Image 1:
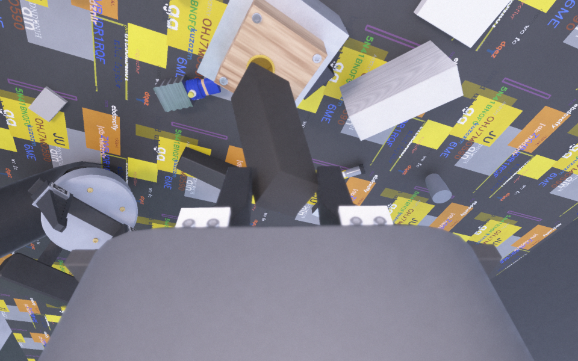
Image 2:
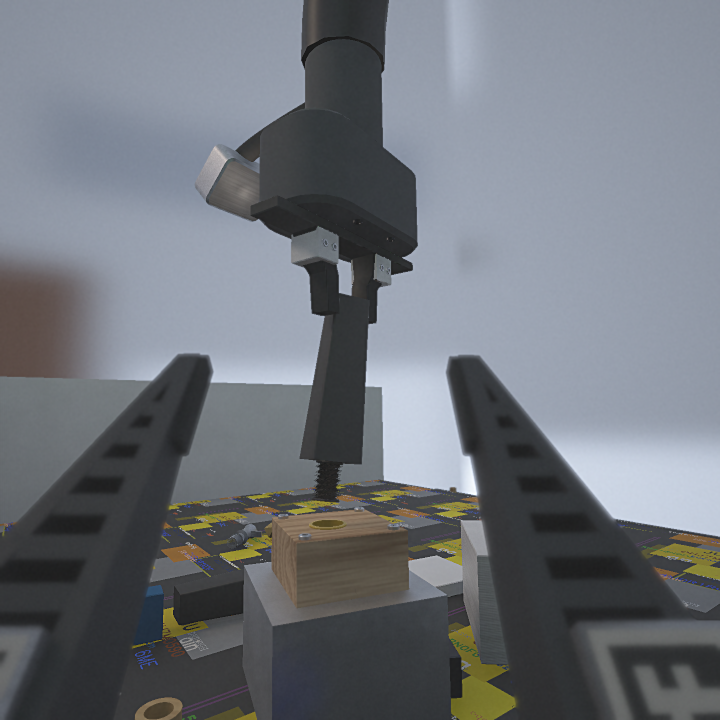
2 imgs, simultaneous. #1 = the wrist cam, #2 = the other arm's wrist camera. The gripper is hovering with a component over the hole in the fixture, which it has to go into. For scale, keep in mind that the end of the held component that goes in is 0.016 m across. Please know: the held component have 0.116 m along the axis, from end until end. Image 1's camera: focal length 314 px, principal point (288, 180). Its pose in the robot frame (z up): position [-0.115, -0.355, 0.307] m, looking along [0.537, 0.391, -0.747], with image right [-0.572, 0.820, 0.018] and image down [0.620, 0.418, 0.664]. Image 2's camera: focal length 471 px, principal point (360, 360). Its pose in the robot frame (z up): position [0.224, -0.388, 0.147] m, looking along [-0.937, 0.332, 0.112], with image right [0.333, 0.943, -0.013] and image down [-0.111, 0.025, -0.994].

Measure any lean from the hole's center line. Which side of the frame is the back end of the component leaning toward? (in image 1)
Right
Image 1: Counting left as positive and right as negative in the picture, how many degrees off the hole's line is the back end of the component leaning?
-10°
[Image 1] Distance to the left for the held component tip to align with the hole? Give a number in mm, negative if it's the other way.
-2.2
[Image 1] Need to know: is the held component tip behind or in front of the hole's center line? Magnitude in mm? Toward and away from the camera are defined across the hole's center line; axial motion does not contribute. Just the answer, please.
0.6 mm behind
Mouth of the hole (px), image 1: (260, 69)
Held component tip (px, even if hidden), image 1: (256, 77)
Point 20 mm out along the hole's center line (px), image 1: (259, 81)
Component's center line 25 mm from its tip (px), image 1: (260, 94)
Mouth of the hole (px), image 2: (327, 523)
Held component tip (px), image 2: (325, 501)
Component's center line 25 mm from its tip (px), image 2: (330, 454)
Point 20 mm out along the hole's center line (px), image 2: (327, 485)
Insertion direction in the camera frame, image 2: [0.01, 0.99, -0.11]
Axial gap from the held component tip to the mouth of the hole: 12.2 mm
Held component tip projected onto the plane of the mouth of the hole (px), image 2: (325, 524)
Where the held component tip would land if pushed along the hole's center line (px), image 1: (257, 69)
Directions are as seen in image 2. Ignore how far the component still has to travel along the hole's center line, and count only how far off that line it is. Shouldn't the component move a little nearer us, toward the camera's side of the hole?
No
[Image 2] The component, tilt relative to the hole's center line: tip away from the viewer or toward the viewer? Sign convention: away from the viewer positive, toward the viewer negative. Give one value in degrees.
-7
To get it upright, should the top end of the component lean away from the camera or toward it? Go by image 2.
toward
